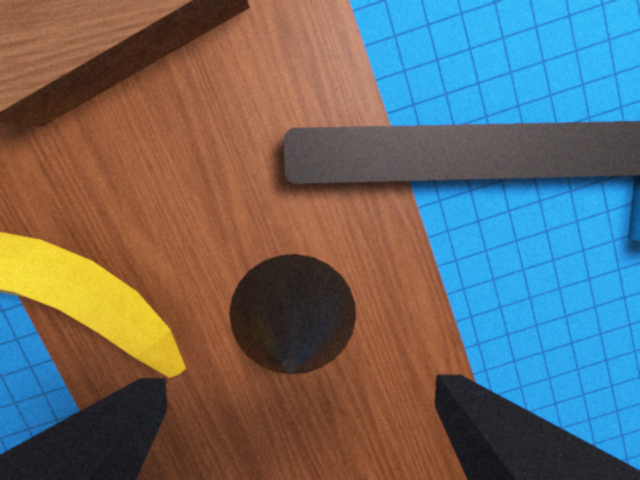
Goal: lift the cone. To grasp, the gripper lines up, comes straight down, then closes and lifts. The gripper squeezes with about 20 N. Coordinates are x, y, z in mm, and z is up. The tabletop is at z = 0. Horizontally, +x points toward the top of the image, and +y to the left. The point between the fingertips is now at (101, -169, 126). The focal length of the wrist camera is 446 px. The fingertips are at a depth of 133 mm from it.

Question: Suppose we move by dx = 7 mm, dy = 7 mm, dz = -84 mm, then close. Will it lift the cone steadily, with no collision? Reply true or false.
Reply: false

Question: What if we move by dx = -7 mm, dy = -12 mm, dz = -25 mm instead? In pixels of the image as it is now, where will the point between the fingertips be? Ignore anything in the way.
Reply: (336, 373)

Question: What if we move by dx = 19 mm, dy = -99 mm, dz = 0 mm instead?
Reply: (632, 327)

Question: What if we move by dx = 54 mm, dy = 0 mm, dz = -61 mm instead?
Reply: (301, 191)
